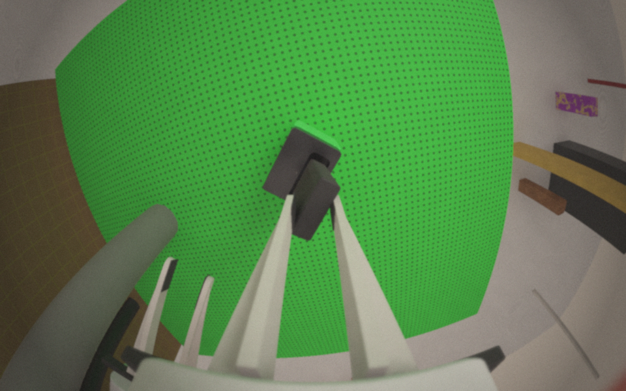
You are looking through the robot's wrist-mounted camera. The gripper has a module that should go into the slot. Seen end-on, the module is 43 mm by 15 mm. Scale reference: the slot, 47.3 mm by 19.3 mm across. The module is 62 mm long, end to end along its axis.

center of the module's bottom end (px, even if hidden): [307, 183]
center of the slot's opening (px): [308, 178]
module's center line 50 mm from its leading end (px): [313, 204]
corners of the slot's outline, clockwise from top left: [312, 150], [331, 161], [306, 205], [287, 195]
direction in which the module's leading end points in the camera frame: [-0.11, -0.34, 0.94]
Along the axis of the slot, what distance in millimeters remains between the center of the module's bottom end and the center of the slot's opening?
Unclear from this far: about 0 to 12 mm. A closer look would help.
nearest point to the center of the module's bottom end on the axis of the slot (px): [308, 179]
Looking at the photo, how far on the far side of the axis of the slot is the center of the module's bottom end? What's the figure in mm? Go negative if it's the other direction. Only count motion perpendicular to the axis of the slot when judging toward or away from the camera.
3.4
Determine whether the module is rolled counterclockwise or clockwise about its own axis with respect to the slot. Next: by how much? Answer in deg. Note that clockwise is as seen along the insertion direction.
0 degrees
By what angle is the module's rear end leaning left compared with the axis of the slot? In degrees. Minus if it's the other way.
-6
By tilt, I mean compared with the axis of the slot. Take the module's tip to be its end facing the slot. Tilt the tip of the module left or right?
Right
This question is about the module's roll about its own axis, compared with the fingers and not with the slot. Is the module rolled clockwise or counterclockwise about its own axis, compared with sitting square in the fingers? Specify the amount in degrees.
clockwise, 28 degrees
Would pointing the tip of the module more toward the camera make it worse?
No
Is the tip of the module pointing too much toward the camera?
No
